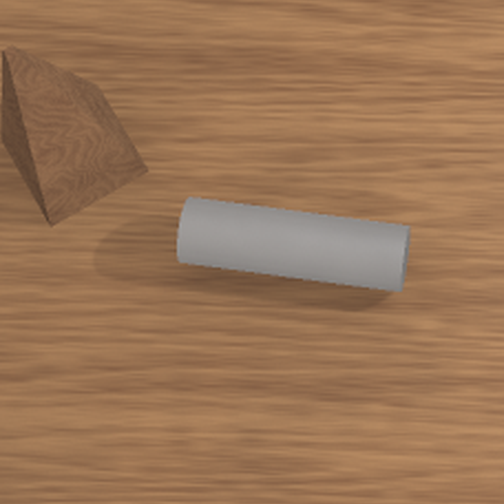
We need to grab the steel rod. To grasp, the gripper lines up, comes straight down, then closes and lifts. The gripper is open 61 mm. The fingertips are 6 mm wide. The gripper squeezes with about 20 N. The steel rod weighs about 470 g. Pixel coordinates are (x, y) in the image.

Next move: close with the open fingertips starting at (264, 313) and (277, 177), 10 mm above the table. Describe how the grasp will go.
It's held firmly, and lifts cleanly.
